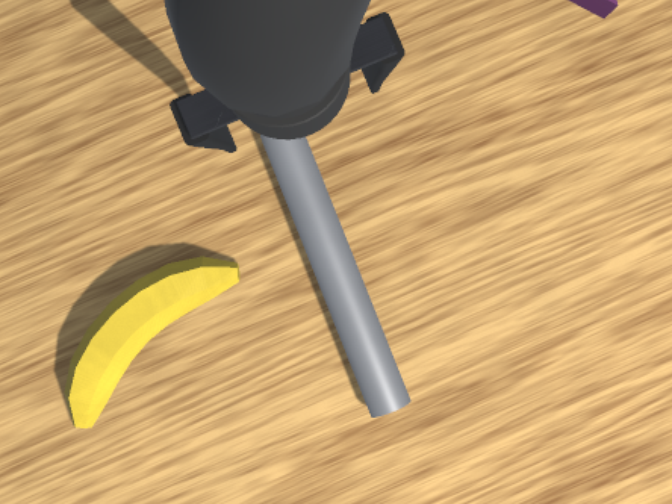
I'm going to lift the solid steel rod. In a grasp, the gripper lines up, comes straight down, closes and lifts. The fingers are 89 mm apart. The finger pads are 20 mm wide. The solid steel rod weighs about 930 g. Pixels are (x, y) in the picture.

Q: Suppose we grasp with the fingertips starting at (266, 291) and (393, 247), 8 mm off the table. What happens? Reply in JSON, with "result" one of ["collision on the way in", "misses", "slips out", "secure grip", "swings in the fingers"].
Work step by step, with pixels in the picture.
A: Way in: clear.
The fingers overlap it by 19 mm from their tips.
Width at the pads: 28 mm
Once gripped, the pads press on it head-on.
Weight: about 930 g
Center of mass: (335, 267), 0 mm horizontally from the middle of where it's gripped
The pads can hold that.
Answer: {"result": "secure grip"}
